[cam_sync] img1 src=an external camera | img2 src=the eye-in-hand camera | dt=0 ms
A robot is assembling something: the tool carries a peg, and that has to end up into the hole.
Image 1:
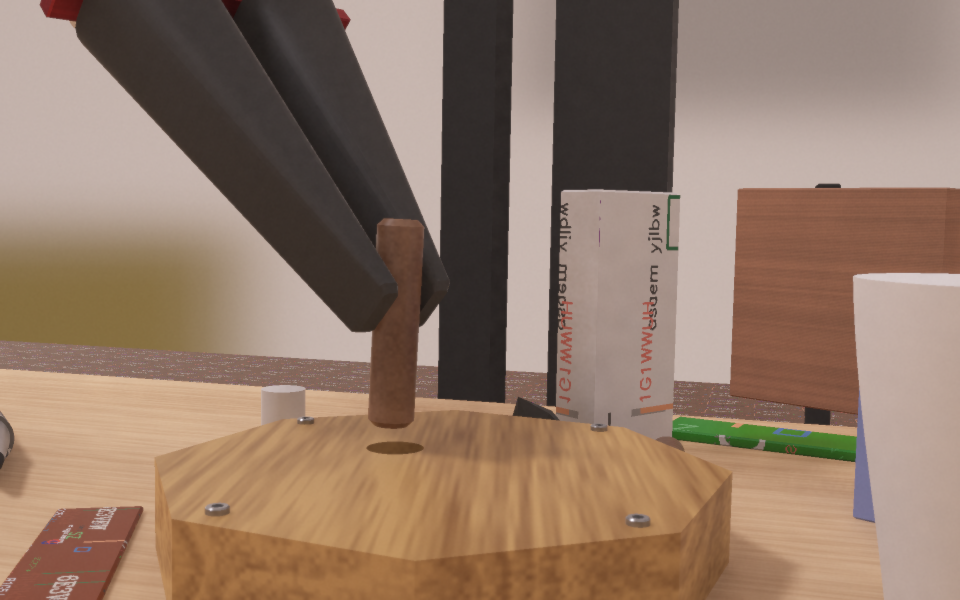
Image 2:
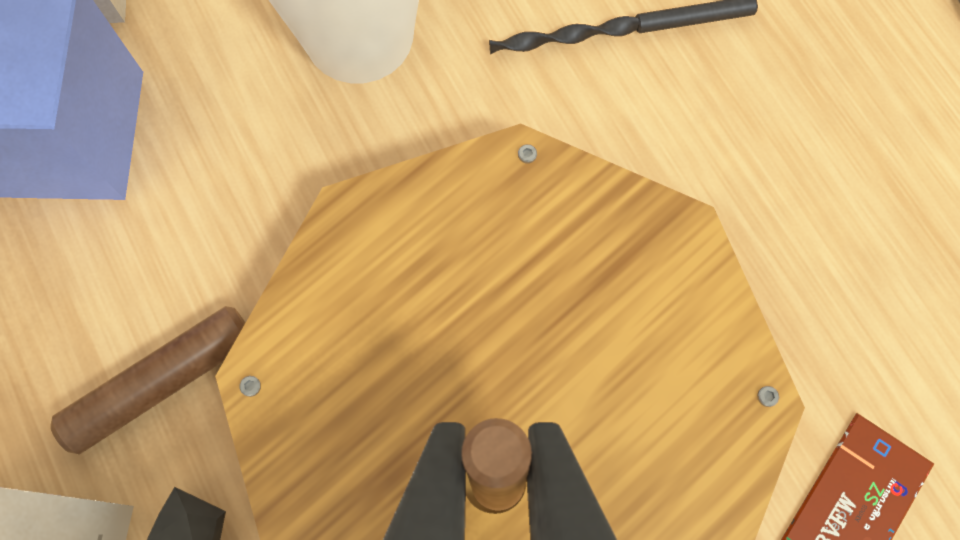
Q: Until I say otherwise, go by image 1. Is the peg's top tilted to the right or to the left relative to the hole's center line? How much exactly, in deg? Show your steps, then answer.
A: Lower end at (390, 425)
30 mm back along its center line: (397, 295)
If it were straight, that would be at (392, 294)
The difference has a component of 5.1 px to the right
At about 4.41 px/mm, that's 5.1 / 4.41 = 1.2 mm
Its top leans asin(1.2 / 30) = 2° that way, so its lower end points to the left
Answer: 2° right
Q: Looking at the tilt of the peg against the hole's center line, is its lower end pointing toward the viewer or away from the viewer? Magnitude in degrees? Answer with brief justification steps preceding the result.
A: If it were straight, the peg would be seen about 78° from end-on
It's seen about 78° from end-on
Its top leans 78 - 78 = 0°
Answer: 0°
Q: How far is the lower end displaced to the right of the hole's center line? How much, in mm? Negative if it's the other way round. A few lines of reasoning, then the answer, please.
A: Lower end at (390, 425), hole at (395, 447)
Gap along the axis ≈ 5.2 mm
Pushed straight in, it lands at (390, 447)
Its miss has a component of 4.7 px to the left
Scale that way ≈ 4.36 px/mm
Offset = 4.7 / 4.36 = 1.1 mm
Answer: -1.1
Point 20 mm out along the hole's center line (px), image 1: (396, 361)
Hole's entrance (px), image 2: (494, 480)
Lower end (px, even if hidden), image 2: (498, 483)
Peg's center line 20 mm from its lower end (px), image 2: (497, 472)
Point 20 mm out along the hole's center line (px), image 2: (496, 472)
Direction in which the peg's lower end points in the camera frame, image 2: [0.02, 0.32, 0.95]
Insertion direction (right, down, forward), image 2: [0.00, 0.29, 0.96]
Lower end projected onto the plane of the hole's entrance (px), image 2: (497, 485)
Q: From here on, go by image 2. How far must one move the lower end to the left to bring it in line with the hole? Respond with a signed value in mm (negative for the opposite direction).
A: 0.6
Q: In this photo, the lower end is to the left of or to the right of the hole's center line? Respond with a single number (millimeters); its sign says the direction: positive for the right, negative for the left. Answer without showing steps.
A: 0.6
